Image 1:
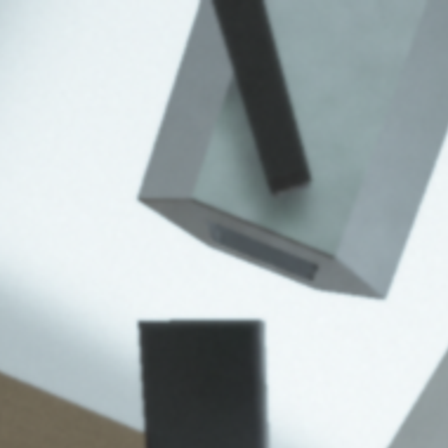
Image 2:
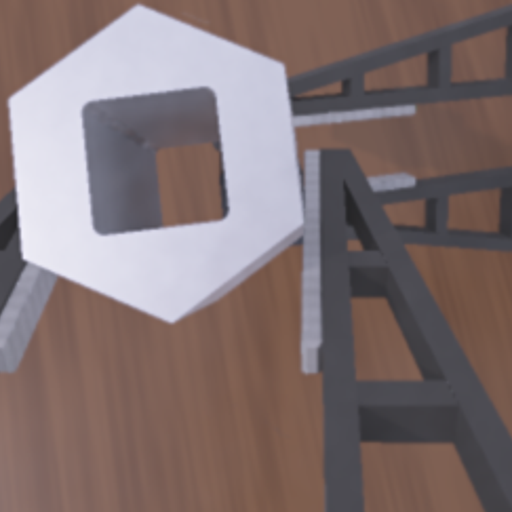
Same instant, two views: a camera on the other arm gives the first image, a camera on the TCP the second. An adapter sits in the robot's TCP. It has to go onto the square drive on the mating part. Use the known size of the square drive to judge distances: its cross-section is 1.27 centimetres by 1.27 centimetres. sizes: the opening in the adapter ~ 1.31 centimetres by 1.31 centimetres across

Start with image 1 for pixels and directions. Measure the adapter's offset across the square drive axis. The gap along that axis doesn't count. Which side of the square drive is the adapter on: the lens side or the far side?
the far side

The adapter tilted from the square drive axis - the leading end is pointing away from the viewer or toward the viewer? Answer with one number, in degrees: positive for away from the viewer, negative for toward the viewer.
-3

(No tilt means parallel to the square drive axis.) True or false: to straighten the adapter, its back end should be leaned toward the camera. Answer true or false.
true

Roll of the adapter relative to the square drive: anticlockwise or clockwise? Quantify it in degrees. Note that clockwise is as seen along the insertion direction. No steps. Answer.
anticlockwise, 3 degrees

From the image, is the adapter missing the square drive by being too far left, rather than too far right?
No

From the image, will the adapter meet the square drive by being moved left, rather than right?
Yes

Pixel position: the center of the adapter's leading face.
(263, 252)

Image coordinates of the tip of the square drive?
(205, 320)

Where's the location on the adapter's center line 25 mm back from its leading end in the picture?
(338, 35)

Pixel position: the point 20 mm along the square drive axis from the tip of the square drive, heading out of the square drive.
(195, 119)

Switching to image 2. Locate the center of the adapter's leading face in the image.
(206, 189)

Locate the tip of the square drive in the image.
(263, 209)

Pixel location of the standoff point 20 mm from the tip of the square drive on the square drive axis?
(271, 256)

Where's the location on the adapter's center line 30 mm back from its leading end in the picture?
(165, 166)

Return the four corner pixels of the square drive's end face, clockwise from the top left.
(218, 172), (302, 165), (307, 244), (225, 251)

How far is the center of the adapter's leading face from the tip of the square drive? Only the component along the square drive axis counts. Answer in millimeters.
8 mm

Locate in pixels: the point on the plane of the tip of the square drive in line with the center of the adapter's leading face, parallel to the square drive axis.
(207, 175)

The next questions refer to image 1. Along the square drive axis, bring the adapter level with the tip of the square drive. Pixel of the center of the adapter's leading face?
(265, 321)

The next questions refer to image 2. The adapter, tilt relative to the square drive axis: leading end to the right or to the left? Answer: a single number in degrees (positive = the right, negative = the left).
5

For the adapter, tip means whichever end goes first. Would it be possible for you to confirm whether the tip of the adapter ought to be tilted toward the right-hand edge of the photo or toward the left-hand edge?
It ought to be tilted toward the left-hand edge.
